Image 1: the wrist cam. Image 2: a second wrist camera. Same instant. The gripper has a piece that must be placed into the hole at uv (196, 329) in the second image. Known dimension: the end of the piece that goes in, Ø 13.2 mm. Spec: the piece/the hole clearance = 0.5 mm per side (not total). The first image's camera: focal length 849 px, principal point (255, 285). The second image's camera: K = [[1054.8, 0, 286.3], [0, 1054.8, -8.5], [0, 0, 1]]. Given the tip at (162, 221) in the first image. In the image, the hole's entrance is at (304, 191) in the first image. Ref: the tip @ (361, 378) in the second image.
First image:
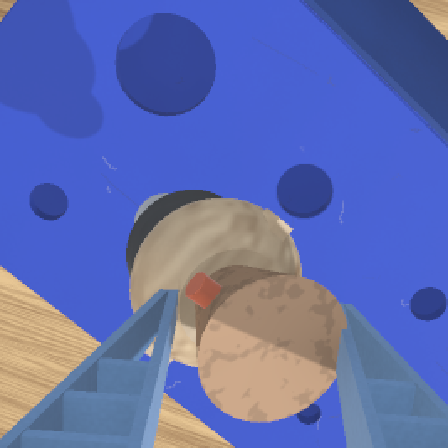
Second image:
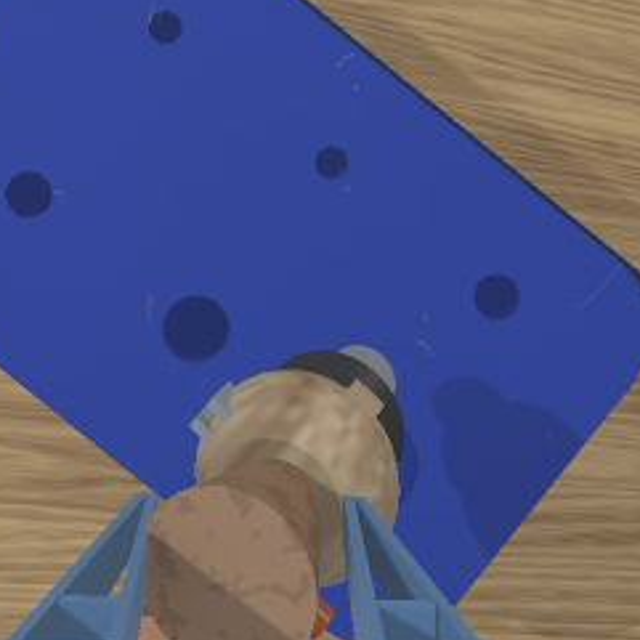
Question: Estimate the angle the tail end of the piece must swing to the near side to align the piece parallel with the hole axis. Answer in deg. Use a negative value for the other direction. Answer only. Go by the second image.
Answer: 2
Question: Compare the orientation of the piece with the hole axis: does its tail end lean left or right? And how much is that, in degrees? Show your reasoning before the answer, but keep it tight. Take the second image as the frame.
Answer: Tip at (361, 378)
50 mm back along its center line: (273, 509)
If it were straight, that would be at (394, 507)
The difference has a component of 120.3 px left
At about 7.03 px/mm, that's 120.3 / 7.03 = 17.1 mm
Its tail end leans asin(17.1 / 50) = 20° that way, so its tip points right
Answer: Left, 20°
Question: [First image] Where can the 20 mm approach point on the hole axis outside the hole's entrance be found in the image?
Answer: (309, 216)
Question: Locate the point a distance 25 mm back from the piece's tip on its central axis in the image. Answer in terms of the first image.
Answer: (194, 257)
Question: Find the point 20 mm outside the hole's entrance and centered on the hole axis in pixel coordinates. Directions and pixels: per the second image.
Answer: (189, 361)
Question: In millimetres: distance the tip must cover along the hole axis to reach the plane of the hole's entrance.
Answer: 29.8 mm
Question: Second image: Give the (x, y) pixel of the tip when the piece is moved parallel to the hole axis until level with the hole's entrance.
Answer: (349, 329)
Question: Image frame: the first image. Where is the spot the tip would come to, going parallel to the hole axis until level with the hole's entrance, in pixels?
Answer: (174, 183)
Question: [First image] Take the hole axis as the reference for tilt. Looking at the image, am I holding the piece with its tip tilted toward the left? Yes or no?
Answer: Yes
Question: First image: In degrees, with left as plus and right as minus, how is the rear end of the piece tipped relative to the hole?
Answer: -20°
